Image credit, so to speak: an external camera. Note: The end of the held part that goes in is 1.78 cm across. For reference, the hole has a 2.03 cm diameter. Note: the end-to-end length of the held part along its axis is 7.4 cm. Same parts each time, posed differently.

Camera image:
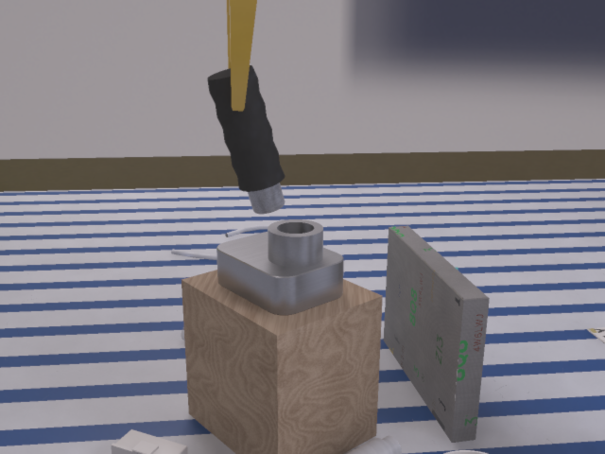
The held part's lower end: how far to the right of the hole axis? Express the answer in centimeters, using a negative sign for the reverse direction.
-1.41
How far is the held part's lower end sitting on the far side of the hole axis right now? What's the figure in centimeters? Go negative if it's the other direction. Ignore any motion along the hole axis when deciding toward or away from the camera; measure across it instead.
-0.07
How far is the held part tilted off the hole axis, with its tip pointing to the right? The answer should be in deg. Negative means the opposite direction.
14
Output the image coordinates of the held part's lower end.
(269, 207)
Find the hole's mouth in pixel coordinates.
(295, 227)

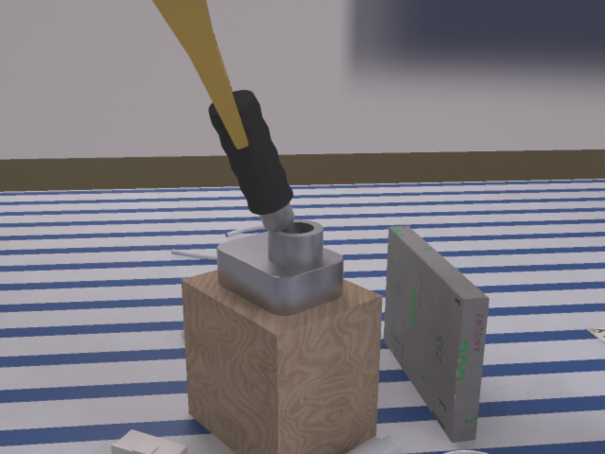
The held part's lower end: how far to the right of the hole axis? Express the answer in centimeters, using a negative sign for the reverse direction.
-0.86
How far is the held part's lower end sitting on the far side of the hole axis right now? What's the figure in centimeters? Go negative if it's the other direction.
-0.08
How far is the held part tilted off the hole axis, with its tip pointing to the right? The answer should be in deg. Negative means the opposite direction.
18
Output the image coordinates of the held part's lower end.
(279, 221)
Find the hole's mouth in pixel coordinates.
(295, 227)

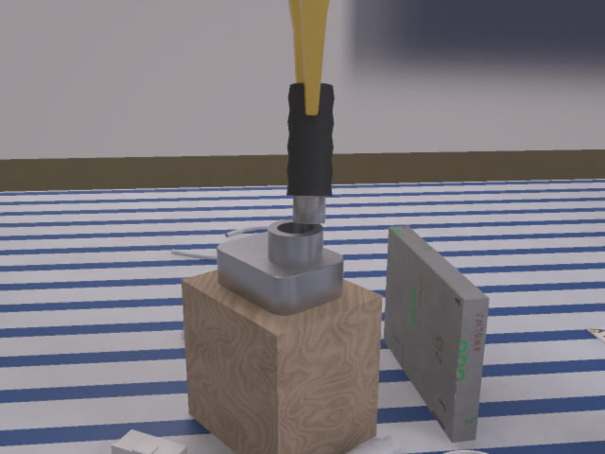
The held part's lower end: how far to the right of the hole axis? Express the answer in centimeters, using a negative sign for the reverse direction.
0.73
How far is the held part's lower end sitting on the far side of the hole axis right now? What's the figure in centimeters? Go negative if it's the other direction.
0.12
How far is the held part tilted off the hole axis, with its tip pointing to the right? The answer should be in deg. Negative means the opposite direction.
-1
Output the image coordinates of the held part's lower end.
(308, 223)
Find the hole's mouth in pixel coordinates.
(295, 227)

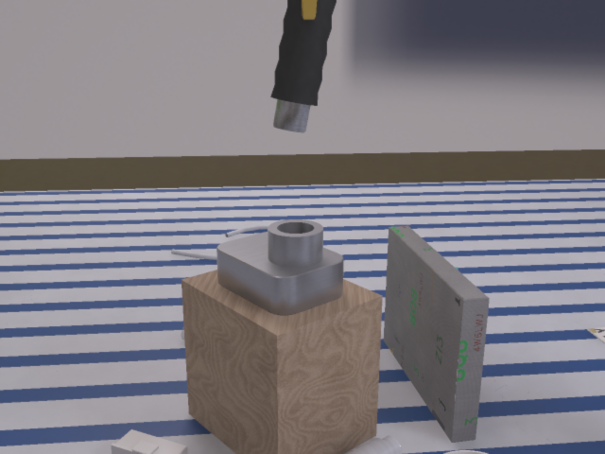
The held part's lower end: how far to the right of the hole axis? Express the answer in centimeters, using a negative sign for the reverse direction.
-0.34
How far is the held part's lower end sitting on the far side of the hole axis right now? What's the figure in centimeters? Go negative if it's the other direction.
0.82
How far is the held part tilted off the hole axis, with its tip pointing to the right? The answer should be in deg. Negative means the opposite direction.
-10
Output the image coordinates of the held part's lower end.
(289, 129)
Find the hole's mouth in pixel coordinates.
(295, 227)

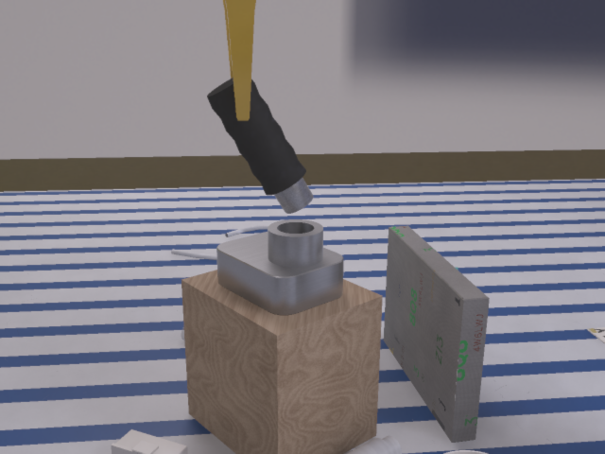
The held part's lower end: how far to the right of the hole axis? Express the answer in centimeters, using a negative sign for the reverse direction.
0.21
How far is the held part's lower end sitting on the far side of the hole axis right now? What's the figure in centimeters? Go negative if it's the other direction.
0.03
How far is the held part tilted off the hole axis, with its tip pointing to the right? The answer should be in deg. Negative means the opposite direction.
30
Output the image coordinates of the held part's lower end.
(299, 204)
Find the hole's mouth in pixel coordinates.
(295, 227)

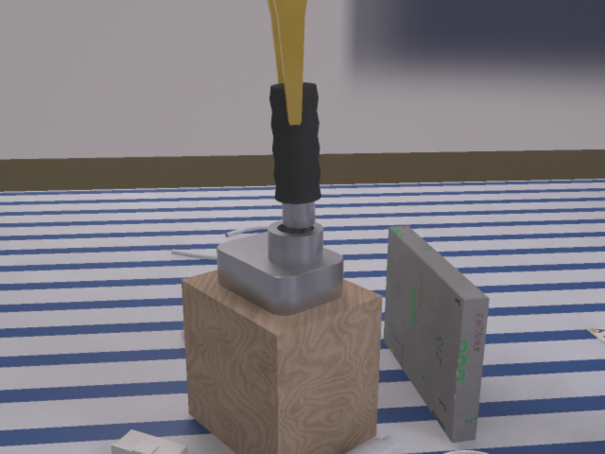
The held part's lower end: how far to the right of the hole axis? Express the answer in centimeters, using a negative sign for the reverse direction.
0.19
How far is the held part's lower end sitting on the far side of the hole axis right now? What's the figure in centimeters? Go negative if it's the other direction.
0.03
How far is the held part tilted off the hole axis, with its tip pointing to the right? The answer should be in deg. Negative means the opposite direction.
2
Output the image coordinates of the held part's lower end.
(299, 223)
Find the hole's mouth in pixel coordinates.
(295, 227)

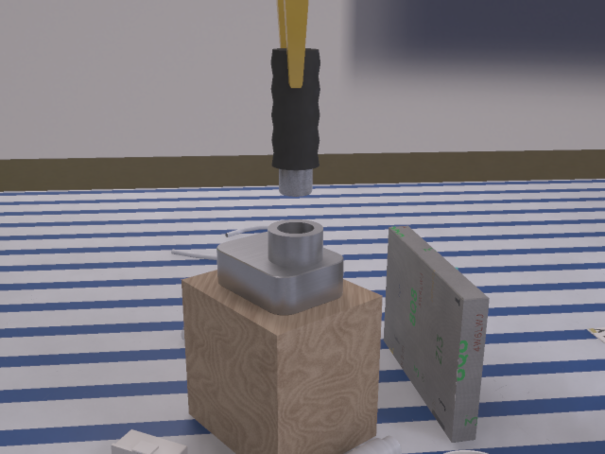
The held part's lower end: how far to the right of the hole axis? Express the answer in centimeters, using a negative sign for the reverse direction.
0.00
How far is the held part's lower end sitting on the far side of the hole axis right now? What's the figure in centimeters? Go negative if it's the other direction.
0.00
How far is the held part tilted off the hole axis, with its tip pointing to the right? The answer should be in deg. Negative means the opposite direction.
0
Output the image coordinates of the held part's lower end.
(295, 192)
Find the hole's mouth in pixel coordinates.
(295, 227)

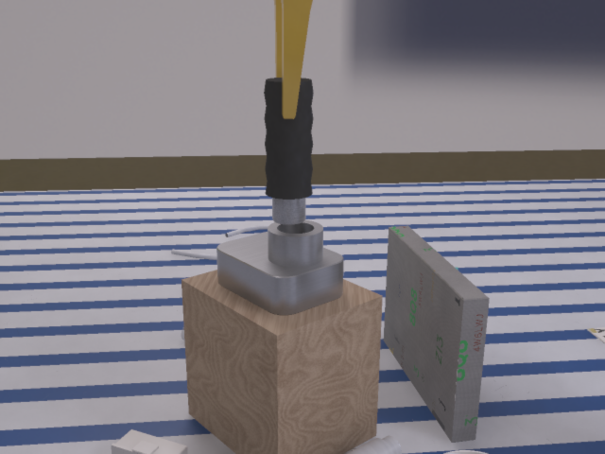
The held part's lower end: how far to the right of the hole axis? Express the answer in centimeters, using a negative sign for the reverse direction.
-0.35
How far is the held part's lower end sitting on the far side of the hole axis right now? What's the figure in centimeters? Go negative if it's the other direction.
-0.27
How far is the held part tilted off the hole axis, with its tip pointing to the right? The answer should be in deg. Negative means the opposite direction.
0
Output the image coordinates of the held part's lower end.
(289, 219)
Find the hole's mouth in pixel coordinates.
(295, 227)
